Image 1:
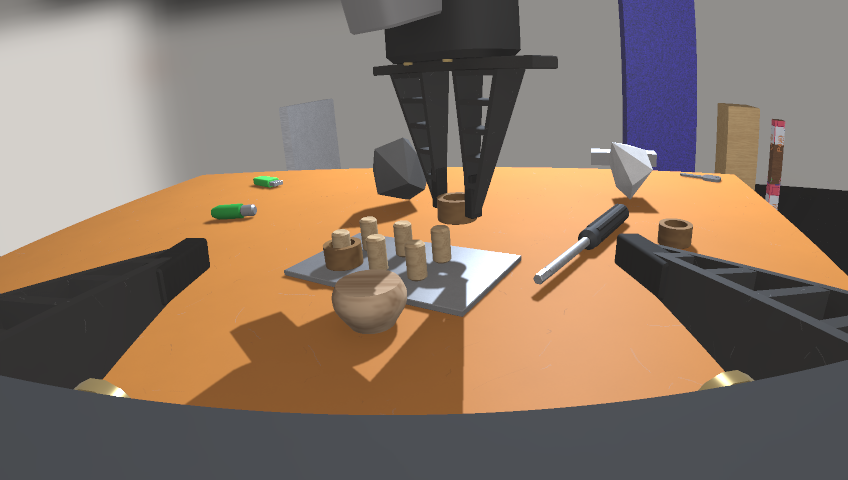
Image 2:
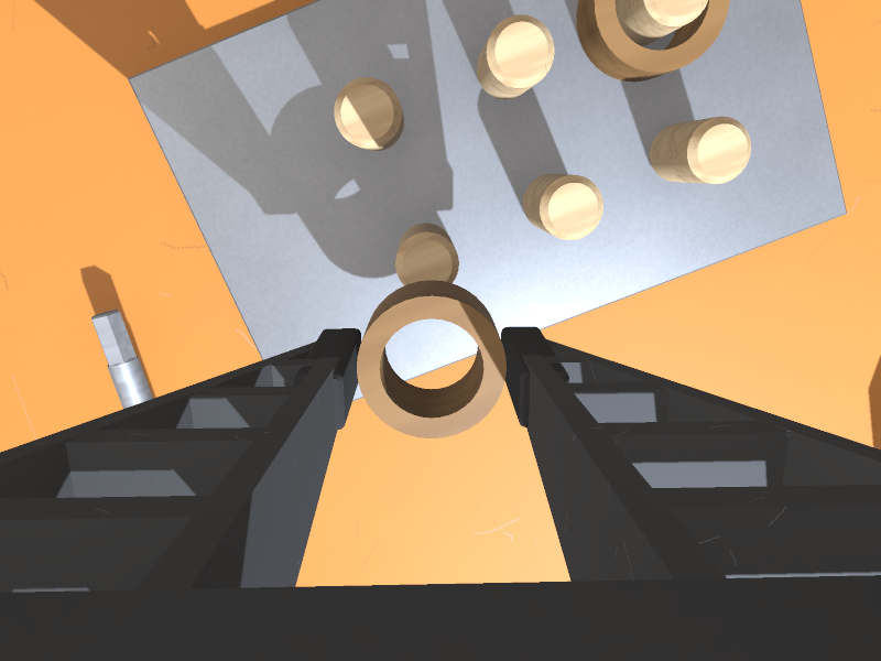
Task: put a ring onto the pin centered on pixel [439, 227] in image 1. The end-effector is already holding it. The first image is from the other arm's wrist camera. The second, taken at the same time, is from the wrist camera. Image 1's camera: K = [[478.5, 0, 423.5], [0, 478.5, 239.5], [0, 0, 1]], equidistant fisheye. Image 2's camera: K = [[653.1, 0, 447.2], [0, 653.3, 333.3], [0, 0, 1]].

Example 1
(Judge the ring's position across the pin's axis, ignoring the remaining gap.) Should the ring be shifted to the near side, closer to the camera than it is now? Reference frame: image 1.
Yes
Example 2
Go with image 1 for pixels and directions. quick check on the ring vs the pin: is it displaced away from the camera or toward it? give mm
away from the camera, 9 mm
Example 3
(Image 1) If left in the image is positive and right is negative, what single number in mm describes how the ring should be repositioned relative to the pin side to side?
+10 mm
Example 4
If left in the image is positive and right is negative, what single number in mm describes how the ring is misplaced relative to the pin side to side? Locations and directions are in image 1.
-10 mm
